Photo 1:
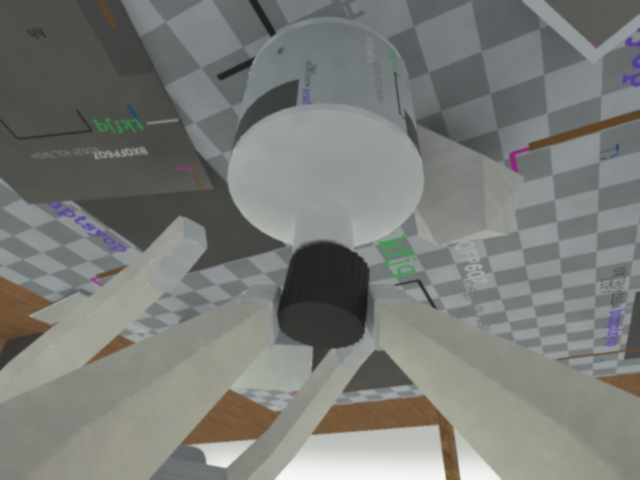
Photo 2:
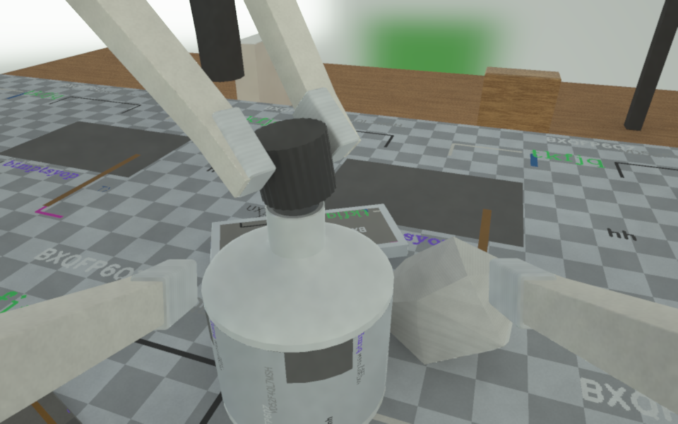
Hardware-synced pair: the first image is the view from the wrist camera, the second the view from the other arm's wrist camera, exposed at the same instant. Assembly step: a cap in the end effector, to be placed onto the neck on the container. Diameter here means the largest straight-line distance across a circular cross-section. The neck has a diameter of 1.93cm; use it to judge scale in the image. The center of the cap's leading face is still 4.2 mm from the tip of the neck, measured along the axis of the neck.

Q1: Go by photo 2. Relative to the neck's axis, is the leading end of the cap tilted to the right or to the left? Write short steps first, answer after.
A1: Leading end at (299, 190)
10 mm back along its center line: (293, 162)
If it were straight, that would be at (297, 161)
The difference has a component of 4.6 px to the left
At about 3.21 px/mm, that's 4.6 / 3.21 = 1.4 mm
Its rear end leans asin(1.4 / 10) = 8° that way, so its leading end points to the right
Answer: right
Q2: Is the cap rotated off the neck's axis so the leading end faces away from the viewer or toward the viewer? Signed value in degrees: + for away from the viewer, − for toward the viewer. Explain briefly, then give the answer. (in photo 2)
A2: If it were straight, the cap would be seen about 62° from end-on
It's seen about 62° from end-on
Its rear end leans 62 - 62 = 0°
Answer: 0
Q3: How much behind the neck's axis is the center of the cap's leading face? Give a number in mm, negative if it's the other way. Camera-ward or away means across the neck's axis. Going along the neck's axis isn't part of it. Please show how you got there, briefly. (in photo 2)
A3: Photo 2: leading end at (299, 190), neck at (295, 203)
Photo 1: leading end at (329, 270), neck at (322, 258)
Let g be the gap along the axis, d the offset away from photo 2's camera, and s the offset to the right in photo 2
s ≈ 1.6 mm
In photo 2 it looks 4.3 mm out along the axis: 0.87 g + 0.49 d = 4.3
In photo 1 it looks 3.4 mm out along the axis: 0.83 g - 0.44 d + 0.34 s = 3.4
Solving: g = 4.2 mm, d = 1.4 mm
Answer: +1.4
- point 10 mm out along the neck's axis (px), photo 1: (322, 286)
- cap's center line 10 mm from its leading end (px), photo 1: (324, 297)
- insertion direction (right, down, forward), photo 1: [0.03, -0.80, 0.59]
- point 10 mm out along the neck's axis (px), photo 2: (293, 176)
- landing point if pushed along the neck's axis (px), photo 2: (299, 201)
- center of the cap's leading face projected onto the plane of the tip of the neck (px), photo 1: (329, 258)
